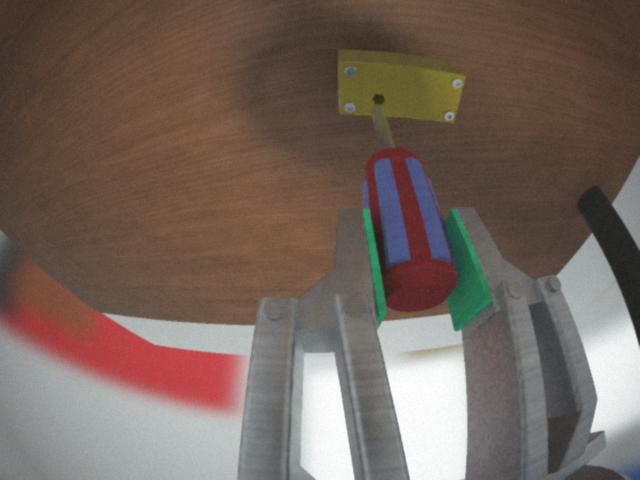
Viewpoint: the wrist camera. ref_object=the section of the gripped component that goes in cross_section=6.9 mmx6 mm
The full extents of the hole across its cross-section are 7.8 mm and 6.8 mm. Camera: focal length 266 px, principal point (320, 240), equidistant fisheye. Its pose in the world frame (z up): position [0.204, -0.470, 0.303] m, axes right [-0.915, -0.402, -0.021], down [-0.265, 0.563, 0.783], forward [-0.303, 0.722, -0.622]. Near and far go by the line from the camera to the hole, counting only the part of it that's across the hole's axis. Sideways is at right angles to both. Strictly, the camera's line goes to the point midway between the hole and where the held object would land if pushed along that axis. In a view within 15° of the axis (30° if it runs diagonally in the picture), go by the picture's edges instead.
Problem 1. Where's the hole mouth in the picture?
(379, 100)

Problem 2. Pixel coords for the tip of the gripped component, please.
(376, 109)

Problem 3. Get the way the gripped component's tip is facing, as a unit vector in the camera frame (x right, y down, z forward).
[0.06, -0.78, 0.62]

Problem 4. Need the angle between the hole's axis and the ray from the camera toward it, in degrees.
23.4°

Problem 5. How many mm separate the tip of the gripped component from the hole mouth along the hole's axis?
10.2 mm

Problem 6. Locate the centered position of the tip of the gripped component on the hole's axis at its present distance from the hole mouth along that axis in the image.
(382, 106)

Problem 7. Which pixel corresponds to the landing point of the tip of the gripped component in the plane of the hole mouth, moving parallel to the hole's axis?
(373, 102)

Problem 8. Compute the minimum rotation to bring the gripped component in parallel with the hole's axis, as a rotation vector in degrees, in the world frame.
[1, -2, 0]

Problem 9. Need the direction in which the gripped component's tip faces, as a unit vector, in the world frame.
[-0.03, -0.02, -1.00]

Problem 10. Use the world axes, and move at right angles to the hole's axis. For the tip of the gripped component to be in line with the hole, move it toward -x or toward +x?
-x

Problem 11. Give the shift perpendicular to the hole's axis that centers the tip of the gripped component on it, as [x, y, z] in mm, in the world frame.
[-1.8, -3.1, 0.0]

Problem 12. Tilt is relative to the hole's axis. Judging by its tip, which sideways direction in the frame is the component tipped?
Right
